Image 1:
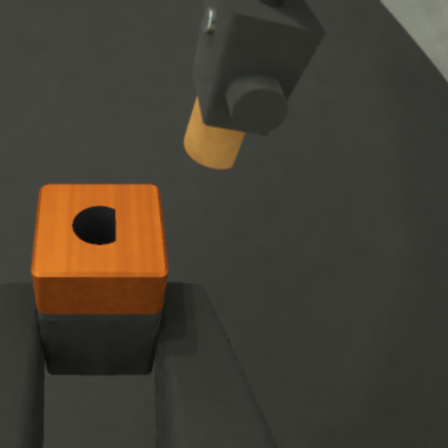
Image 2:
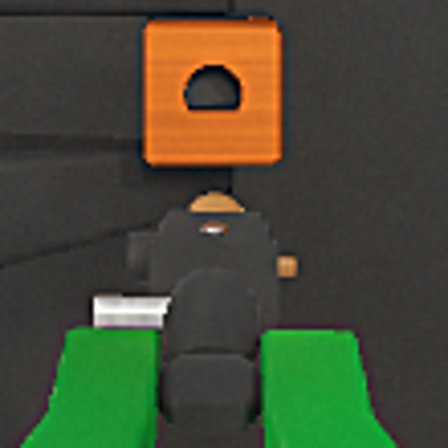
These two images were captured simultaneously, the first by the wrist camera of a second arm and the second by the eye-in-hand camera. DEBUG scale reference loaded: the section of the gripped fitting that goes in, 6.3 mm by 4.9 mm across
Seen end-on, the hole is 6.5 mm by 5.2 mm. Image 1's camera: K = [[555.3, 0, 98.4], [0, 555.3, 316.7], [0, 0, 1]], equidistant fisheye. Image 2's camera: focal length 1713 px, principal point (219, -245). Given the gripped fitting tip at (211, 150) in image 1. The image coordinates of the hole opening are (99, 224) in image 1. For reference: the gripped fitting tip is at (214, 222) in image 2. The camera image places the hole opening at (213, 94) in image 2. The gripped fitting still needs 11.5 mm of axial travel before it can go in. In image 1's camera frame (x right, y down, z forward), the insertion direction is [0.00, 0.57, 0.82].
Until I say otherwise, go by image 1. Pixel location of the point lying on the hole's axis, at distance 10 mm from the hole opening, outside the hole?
(99, 159)
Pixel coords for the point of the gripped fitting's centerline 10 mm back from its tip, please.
(239, 71)
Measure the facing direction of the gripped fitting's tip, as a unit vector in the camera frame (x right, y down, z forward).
[-0.13, 0.55, 0.83]
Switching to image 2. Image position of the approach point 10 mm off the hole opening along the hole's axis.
(214, 105)
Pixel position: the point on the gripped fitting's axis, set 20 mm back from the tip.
(213, 292)
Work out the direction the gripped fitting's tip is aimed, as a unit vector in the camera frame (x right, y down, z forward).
[0.01, -0.05, 1.00]
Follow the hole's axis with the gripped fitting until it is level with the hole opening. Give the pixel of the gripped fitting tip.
(213, 202)
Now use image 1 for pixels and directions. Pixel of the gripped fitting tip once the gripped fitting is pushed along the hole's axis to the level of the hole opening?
(197, 225)
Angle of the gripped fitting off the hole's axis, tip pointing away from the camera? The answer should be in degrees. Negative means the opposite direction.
0
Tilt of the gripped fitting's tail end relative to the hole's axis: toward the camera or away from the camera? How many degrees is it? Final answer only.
0°
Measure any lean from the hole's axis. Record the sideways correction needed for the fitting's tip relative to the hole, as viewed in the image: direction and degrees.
Right, 7°
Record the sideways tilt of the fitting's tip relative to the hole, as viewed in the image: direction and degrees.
Left, 7°
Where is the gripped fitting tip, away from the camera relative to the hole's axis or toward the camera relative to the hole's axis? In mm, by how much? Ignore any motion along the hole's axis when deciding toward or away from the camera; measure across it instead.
1.5 mm away
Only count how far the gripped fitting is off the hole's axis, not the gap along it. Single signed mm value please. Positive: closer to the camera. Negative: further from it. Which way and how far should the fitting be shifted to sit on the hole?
1.5
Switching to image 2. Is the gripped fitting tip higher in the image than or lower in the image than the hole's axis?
Lower
